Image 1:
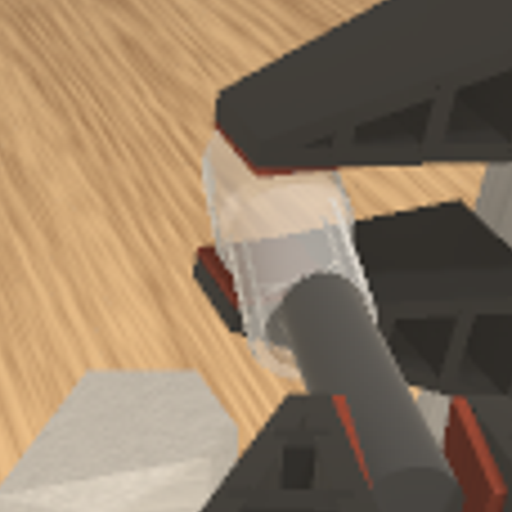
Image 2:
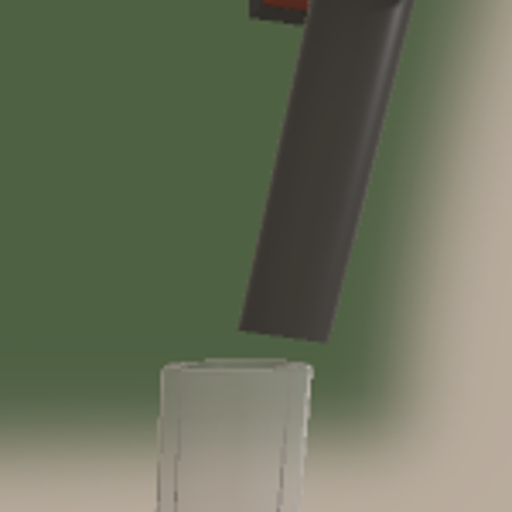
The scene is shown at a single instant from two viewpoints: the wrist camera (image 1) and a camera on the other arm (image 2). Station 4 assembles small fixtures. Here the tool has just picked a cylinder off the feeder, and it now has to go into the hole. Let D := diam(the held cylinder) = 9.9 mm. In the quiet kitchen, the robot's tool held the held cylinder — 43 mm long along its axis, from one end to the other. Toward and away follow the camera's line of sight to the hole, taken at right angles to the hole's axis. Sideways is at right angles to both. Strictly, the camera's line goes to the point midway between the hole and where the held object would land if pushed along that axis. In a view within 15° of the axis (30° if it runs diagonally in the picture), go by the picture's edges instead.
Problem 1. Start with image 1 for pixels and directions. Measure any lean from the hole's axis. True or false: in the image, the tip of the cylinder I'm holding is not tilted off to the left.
False

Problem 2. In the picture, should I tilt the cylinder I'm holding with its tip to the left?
No

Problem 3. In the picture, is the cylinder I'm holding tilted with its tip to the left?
Yes

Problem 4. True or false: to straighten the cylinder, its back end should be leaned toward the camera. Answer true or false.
false

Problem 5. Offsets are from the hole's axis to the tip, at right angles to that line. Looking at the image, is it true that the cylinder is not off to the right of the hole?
No

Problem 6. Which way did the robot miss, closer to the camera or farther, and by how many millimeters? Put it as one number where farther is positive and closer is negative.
-4.8 mm
